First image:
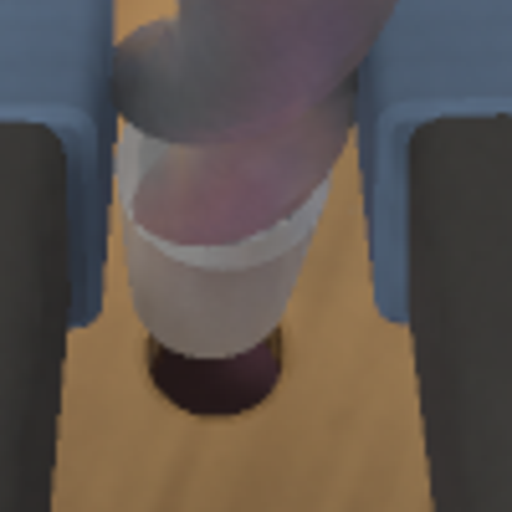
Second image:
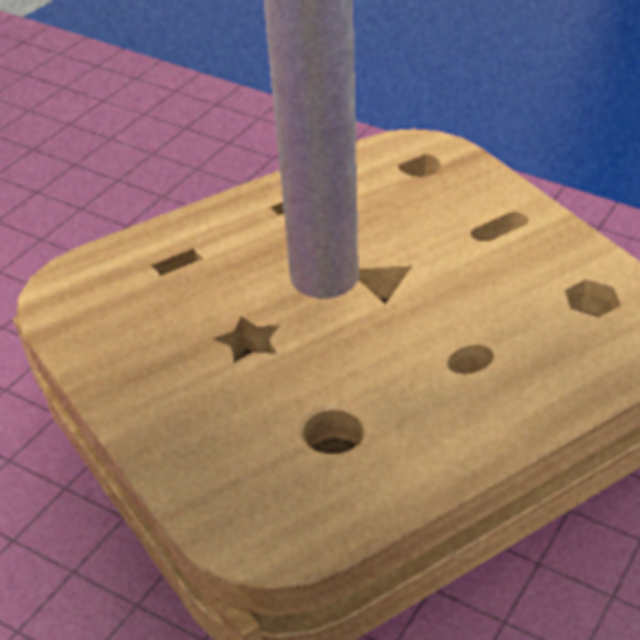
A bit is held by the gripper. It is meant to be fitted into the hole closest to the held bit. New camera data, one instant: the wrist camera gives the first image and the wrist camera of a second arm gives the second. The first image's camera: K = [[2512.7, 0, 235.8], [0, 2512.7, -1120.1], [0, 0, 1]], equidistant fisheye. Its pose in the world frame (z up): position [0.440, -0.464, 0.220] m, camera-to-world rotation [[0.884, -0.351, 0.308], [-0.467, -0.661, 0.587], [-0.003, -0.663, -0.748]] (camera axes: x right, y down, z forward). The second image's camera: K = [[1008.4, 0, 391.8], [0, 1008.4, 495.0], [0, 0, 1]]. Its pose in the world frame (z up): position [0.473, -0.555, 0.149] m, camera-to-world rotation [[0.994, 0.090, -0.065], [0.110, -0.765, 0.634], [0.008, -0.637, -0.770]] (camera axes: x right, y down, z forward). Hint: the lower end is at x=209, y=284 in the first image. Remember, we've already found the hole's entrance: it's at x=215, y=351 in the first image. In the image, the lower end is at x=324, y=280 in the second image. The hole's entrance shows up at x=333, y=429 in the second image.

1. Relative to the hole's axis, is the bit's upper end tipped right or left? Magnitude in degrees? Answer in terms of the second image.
0°
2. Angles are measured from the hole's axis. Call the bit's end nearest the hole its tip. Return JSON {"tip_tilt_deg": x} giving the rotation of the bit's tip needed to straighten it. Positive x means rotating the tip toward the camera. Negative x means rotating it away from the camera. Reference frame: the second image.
{"tip_tilt_deg": 3}
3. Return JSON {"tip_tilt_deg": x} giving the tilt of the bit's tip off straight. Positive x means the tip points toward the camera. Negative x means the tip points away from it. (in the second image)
{"tip_tilt_deg": -3}
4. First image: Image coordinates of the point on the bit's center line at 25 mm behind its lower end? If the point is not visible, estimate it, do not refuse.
x=216, y=227
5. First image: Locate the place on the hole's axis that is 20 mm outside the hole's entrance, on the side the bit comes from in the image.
x=212, y=311
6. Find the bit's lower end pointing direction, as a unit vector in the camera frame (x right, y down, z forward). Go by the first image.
[-0.02, 0.63, 0.77]
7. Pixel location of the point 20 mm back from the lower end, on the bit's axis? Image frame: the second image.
x=317, y=162
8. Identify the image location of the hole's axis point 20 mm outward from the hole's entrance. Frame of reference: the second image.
x=328, y=340
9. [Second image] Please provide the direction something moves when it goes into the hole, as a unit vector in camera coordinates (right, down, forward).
[-0.01, 0.64, 0.77]
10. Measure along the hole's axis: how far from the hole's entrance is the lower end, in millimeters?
31.5 mm
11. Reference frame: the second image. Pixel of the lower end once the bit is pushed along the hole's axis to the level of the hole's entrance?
x=332, y=428
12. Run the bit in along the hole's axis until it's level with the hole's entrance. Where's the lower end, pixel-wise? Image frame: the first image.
x=215, y=350
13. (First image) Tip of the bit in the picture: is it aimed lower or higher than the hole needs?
higher
